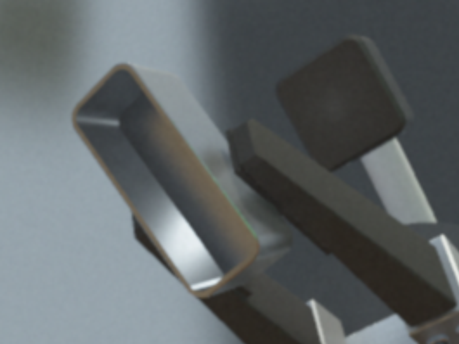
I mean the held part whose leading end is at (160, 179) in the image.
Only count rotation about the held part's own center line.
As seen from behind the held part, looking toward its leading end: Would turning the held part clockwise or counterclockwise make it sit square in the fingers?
Counterclockwise
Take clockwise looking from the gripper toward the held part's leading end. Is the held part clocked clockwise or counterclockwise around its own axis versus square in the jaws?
Clockwise
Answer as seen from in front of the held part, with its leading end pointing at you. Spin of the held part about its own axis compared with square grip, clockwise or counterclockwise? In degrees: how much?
Counterclockwise, 9 degrees
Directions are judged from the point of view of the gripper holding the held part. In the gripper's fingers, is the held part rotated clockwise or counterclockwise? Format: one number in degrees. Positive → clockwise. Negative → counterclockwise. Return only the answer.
9
